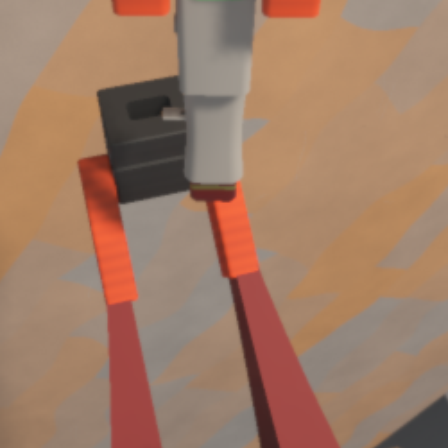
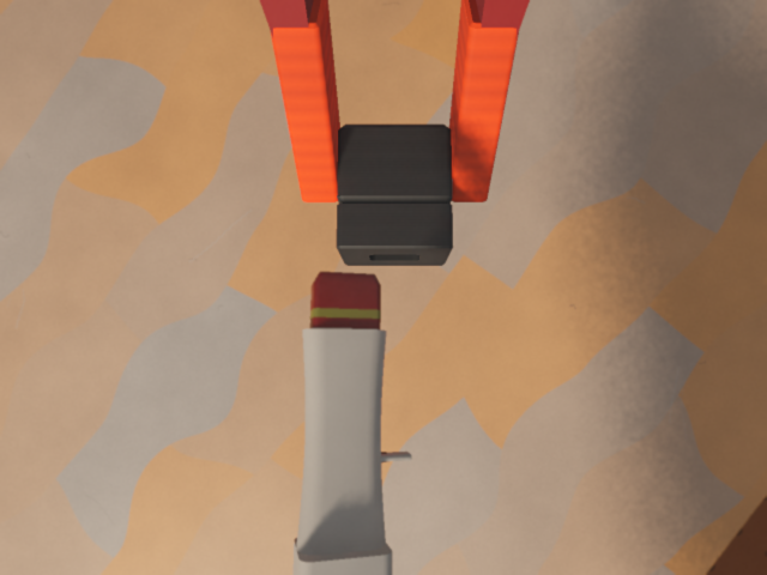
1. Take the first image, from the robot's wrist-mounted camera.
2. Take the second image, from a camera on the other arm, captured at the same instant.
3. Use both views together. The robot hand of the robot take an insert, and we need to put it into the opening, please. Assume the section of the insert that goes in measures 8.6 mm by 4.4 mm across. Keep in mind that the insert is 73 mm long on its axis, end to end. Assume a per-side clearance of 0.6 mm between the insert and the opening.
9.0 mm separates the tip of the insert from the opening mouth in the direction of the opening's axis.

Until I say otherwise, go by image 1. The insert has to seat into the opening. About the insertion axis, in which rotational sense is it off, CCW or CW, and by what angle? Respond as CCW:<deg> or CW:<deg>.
CW:16
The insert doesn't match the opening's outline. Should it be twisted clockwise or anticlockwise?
anticlockwise
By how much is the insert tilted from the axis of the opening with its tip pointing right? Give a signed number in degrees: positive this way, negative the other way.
0
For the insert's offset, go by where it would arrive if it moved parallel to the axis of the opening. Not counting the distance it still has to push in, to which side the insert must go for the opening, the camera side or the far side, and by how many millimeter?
To the far side, 29.8 mm.
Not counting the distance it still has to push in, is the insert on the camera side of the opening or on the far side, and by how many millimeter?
On the camera side, 29.8 mm.
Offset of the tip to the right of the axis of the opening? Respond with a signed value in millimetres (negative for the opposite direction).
12.1
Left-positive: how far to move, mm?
12.1 mm
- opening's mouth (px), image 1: (149, 107)
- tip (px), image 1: (213, 193)
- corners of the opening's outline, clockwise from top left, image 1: (125, 102), (168, 94), (173, 112), (129, 121)
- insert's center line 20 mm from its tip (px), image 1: (214, 125)
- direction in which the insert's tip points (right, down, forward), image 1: [-0.01, 0.60, 0.80]
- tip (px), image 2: (345, 275)
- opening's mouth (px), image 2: (394, 257)
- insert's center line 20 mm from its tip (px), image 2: (343, 434)
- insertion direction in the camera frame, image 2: [0.00, -0.99, 0.15]
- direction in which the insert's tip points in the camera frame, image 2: [0.00, -0.99, 0.15]
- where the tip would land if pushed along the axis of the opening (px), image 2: (346, 207)
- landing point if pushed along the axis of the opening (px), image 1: (212, 219)
